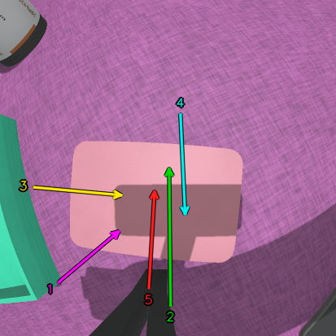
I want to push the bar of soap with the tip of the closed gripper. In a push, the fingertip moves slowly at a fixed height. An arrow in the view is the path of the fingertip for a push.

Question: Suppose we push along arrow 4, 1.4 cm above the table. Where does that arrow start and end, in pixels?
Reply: From [180, 114] to [185, 213]

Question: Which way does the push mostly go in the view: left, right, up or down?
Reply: down

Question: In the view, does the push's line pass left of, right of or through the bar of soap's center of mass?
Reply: Right of it

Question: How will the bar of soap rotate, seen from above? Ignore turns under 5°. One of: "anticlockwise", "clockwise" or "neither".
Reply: clockwise
